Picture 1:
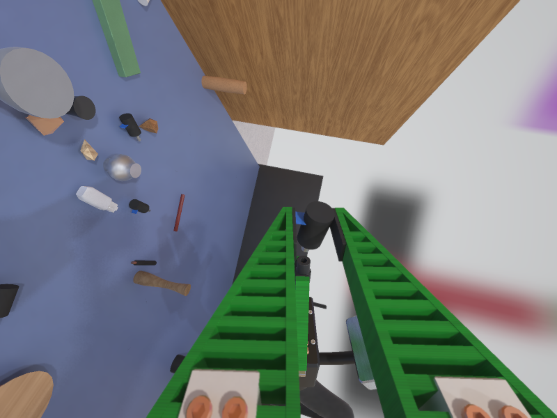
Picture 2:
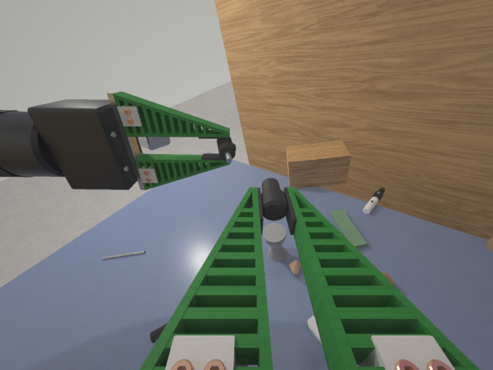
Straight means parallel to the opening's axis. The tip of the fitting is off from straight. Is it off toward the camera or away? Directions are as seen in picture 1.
away

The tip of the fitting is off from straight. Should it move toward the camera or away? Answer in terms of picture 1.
toward

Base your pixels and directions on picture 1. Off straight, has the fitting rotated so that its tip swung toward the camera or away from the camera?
Away from the camera

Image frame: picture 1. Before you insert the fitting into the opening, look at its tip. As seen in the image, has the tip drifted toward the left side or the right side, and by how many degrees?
The left side, 10 degrees

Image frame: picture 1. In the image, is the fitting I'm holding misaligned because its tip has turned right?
No

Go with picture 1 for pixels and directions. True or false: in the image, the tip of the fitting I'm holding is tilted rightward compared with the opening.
False

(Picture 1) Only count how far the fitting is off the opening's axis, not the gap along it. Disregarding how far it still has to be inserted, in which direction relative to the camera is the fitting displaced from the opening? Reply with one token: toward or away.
toward

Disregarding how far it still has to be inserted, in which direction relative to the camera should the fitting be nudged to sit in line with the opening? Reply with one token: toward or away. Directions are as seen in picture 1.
away

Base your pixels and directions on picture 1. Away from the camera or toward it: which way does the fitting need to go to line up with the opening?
away
